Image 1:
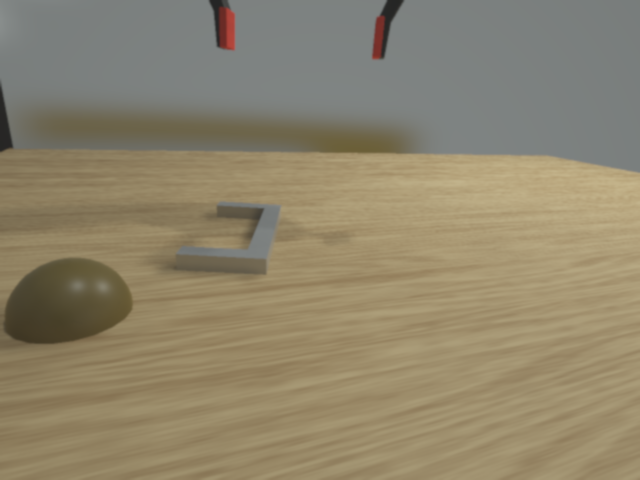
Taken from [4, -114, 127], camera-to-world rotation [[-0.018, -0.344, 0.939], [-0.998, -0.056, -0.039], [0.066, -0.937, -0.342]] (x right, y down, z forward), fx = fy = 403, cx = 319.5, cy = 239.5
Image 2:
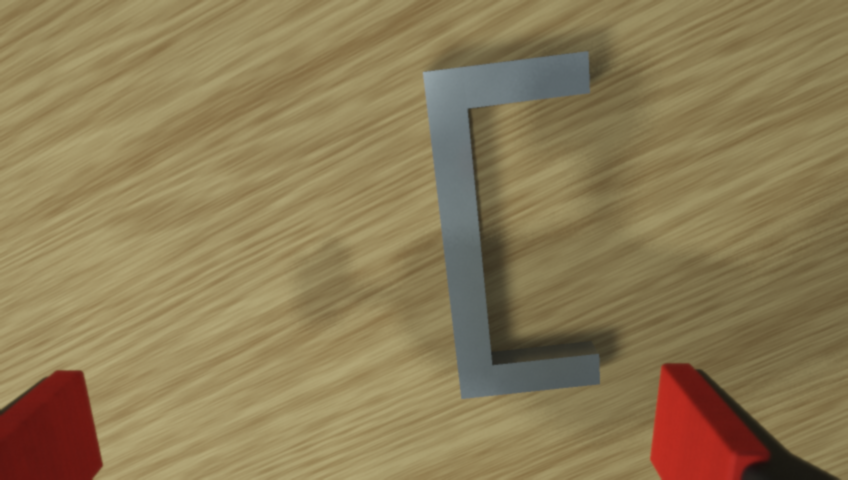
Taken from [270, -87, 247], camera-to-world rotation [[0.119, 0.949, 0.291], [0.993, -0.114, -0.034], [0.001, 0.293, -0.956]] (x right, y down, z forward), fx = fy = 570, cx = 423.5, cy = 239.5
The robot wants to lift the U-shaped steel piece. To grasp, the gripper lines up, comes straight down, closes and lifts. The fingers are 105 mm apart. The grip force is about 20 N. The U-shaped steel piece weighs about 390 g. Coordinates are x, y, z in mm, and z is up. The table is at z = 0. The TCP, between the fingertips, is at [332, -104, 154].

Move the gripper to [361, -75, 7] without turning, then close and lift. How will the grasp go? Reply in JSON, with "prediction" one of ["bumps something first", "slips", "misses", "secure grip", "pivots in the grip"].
{"prediction": "secure grip"}

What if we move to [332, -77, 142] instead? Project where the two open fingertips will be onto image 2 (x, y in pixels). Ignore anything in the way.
[251, 371] and [761, 365]

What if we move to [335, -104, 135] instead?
[147, 379] and [620, 374]

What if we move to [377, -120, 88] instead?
[200, 423] and [525, 420]

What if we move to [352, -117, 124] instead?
[135, 423] and [556, 418]
